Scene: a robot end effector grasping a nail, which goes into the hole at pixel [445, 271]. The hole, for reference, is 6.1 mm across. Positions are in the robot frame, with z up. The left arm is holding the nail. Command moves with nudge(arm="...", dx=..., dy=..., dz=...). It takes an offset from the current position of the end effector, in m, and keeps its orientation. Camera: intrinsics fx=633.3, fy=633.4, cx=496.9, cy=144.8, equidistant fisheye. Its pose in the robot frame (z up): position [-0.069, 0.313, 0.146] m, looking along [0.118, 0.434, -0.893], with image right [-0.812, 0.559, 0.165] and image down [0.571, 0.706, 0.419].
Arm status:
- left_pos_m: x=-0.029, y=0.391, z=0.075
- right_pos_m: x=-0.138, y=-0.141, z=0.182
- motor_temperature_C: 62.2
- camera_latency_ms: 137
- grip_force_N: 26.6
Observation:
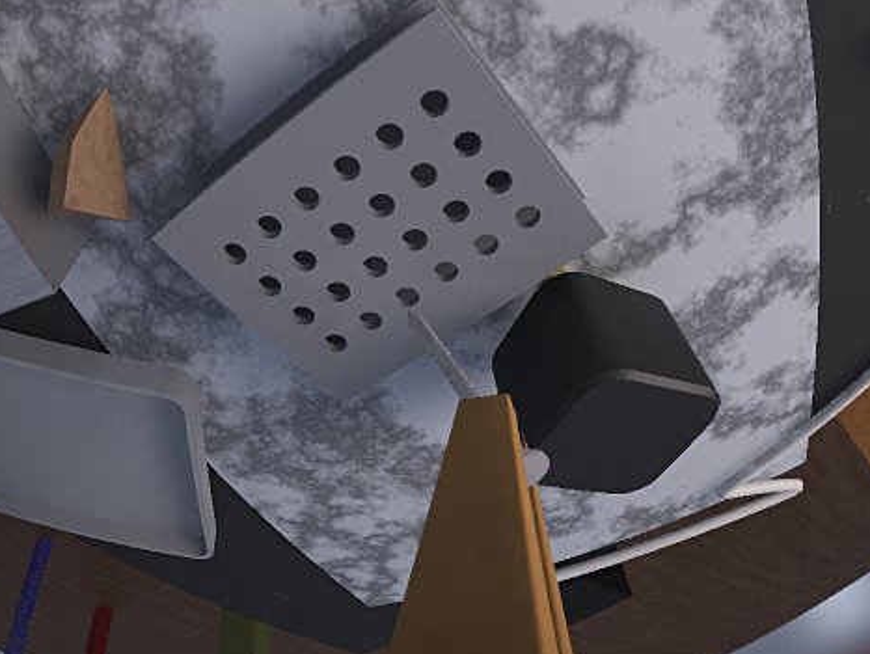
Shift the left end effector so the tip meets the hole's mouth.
nudge(arm="left", dx=-0.009, dy=0.003, dz=-0.011)
